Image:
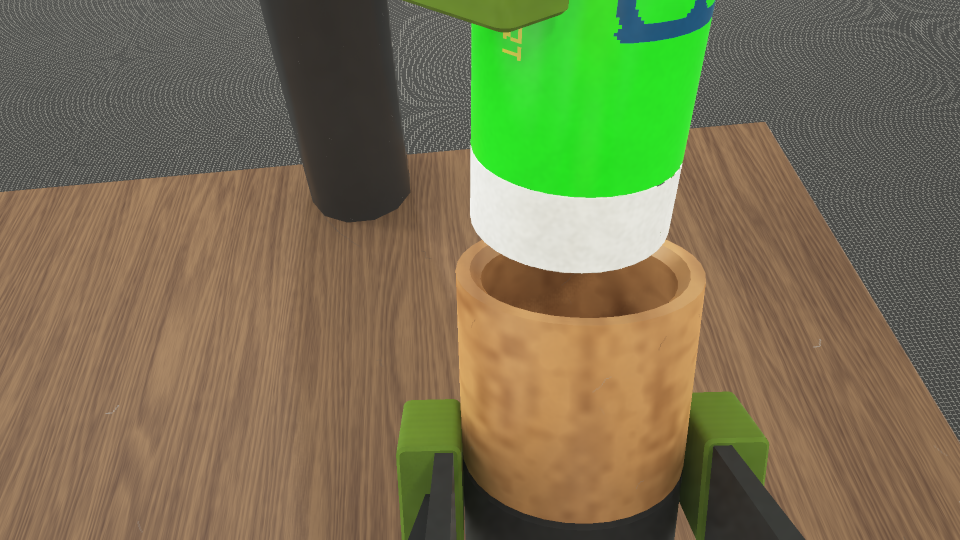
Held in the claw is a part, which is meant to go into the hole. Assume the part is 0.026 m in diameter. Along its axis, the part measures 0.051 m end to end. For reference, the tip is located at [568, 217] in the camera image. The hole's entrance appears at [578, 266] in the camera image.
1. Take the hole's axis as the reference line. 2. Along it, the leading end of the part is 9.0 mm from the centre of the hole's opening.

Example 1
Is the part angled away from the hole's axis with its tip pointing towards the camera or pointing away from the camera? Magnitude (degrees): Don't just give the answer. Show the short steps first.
If it were straight, the part would be seen about 70° from end-on
It's seen about 58° from end-on
Its rear end leans 70 - 58 = 12° towards the camera, so its tip points away from the camera
Answer: 12 deg away
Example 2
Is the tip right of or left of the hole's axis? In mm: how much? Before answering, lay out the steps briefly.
Tip at [568, 217], hole at [578, 266]
Gap along the axis ≈ 9.0 mm
Pushed straight in, it lands at [566, 278]
Its miss has a component of 11.5 px left
Scale that way ≈ 7.21 px/mm
Offset = 11.5 / 7.21 = 1.6 mm
Answer: 1.6 mm left
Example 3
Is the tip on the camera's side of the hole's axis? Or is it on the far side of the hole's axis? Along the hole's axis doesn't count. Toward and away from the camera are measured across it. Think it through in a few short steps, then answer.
Tip at [568, 217], hole at [578, 266]
Gap along the axis ≈ 9.0 mm
Pushed straight in, it lands at [566, 278]
Its miss has a component of 12.0 px towards the camera
Scale that way ≈ 2.97 px/mm
Offset = 12.0 / 2.97 = 4.0 mm
Answer: Camera's side
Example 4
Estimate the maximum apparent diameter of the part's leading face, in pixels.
198
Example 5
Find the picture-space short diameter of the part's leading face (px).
105
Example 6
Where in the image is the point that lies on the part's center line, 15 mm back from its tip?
[579, 111]
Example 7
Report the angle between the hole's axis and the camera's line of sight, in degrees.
66
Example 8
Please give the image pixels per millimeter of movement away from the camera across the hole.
2.9
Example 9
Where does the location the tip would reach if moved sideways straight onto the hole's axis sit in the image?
[580, 207]
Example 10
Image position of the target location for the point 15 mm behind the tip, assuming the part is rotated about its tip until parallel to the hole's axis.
[572, 103]
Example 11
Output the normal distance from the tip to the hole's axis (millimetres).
4.4
